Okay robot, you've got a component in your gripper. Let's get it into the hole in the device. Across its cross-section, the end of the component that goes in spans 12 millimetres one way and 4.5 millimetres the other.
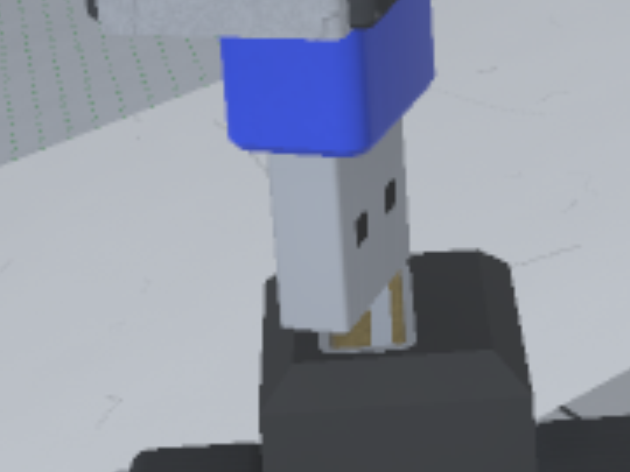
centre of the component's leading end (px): (347, 292)
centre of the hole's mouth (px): (366, 306)
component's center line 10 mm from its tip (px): (337, 144)
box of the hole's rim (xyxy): [328, 265, 406, 350]
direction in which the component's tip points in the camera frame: [0.05, 0.94, 0.33]
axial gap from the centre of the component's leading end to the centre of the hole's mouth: 3 mm
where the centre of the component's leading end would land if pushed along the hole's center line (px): (350, 334)
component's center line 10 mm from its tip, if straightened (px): (337, 144)
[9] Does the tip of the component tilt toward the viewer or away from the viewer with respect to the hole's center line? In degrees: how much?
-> 0°
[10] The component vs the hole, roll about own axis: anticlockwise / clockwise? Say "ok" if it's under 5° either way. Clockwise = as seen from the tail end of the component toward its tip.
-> clockwise
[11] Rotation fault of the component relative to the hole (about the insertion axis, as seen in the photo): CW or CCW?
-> CW
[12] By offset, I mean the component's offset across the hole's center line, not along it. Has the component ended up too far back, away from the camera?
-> No
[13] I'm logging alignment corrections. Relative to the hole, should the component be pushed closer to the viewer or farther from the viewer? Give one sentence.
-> It should be pushed farther from the viewer.
